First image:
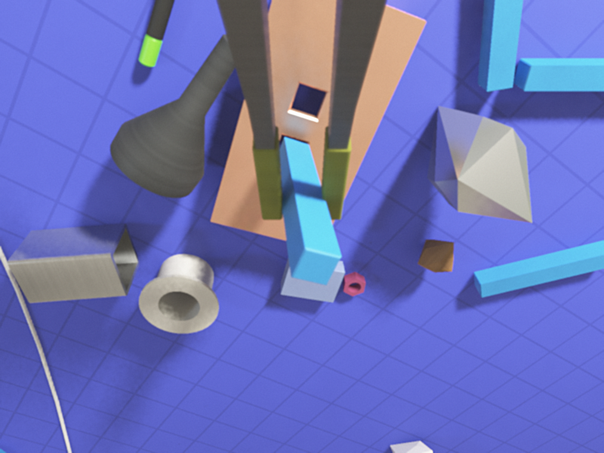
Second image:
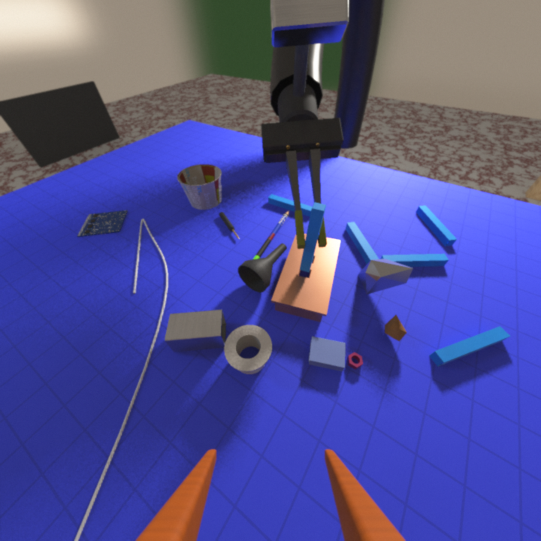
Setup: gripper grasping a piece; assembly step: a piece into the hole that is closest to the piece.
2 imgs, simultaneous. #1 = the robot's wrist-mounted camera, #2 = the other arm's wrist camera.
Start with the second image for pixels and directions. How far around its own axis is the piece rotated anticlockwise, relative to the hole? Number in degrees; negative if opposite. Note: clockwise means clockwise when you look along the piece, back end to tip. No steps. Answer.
-2
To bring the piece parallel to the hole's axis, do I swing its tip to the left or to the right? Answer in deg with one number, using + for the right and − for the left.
3
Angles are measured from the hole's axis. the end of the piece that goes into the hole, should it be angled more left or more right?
right
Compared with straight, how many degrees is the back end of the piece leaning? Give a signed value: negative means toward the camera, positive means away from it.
+2°
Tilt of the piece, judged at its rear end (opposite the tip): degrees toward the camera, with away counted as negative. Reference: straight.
-2°
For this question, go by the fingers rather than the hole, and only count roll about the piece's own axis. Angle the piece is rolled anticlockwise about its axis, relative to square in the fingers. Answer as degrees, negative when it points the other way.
-21
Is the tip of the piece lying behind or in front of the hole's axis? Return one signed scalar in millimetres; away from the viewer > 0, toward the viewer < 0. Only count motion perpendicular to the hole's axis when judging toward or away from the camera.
2
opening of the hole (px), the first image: [290, 151]
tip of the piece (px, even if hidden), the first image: [292, 152]
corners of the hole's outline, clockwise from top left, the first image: [281, 134], [308, 142], [299, 166], [273, 159]
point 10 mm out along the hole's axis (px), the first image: [291, 160]
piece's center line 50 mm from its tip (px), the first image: [303, 208]
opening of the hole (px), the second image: [304, 272]
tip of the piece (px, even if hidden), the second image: [305, 267]
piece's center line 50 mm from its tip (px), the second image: [312, 235]
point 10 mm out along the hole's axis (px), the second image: [305, 267]
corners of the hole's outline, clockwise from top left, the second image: [300, 267], [311, 269], [308, 277], [298, 275]
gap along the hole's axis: 6 mm
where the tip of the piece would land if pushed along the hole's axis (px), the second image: [304, 271]
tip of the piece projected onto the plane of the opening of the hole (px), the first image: [291, 146]
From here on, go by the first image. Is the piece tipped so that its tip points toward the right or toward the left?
Its tip points toward the left.
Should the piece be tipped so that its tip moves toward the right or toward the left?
Its tip should move toward the right.
